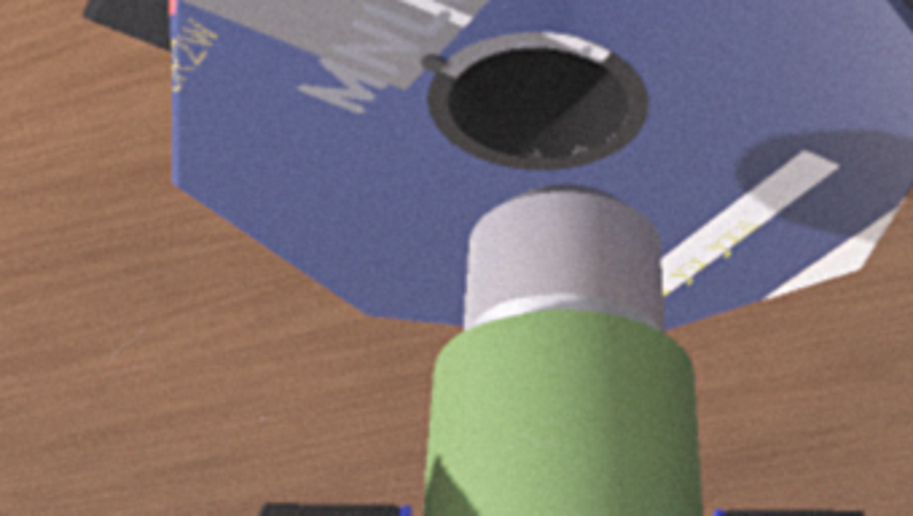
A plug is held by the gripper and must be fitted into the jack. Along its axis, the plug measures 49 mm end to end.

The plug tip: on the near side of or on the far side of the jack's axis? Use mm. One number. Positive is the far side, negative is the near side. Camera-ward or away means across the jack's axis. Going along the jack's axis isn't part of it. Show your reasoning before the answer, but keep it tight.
Tip at [565, 222], jack at [538, 105]
Gap along the axis ≈ 11.4 mm
Pushed straight in, it lands at [567, 115]
Its miss has a component of 9.3 px to the far side
Scale that way ≈ 6.74 px/mm
Offset = 9.3 / 6.74 = 1.4 mm
Answer: 1.4
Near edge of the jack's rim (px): [539, 46]
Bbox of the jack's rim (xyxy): [448, 46, 628, 158]
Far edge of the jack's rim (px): [537, 158]
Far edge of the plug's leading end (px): [564, 257]
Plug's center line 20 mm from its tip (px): [563, 451]
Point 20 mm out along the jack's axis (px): [531, 304]
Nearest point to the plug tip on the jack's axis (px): [534, 212]
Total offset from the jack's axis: 3.1 mm
